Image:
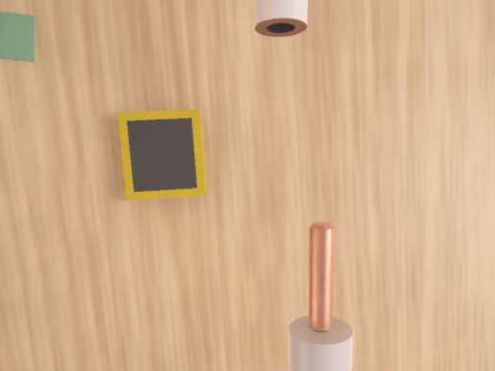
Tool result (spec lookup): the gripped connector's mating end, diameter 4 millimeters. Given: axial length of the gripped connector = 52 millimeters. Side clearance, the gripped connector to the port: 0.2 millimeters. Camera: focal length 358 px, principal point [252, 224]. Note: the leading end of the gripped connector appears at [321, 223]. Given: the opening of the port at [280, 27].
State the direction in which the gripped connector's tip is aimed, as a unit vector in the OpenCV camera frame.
[-0.02, -0.98, -0.18]
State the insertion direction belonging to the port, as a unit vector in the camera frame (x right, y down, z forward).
[-0.01, -0.98, -0.18]
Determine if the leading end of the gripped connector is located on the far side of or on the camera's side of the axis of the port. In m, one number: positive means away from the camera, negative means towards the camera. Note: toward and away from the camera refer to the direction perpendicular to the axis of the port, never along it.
-0.0004
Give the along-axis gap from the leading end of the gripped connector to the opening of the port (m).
0.0291 m
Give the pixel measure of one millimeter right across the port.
6.8
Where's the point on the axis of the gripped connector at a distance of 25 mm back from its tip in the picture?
[320, 366]
